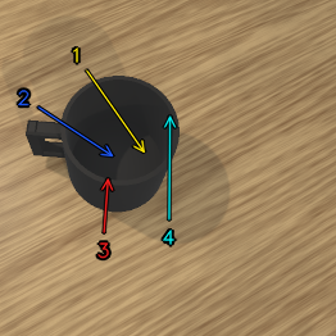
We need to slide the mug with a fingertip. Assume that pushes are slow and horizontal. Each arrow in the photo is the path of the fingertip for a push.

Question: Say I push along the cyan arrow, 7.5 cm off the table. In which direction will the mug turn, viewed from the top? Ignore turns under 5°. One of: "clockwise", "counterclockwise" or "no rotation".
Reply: counterclockwise
